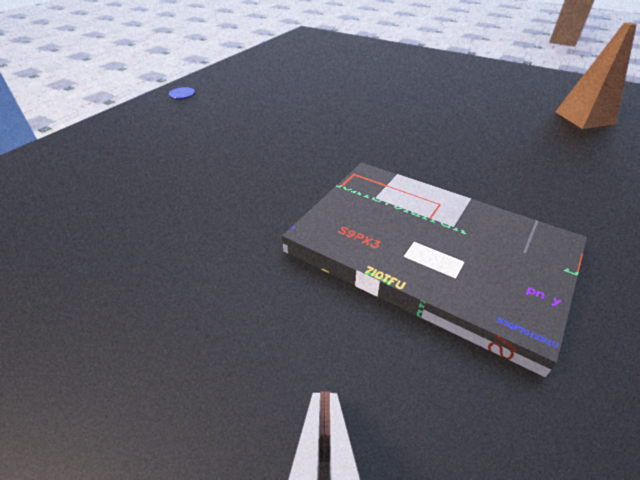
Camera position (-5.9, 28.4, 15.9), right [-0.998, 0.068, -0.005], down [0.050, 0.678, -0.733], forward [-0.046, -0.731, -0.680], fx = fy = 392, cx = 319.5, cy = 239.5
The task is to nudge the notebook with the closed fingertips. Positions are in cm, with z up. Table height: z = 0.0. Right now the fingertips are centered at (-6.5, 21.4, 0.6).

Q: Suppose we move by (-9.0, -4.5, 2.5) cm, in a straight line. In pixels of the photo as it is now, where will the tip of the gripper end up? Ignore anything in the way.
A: (517, 266)

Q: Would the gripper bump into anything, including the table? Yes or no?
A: No
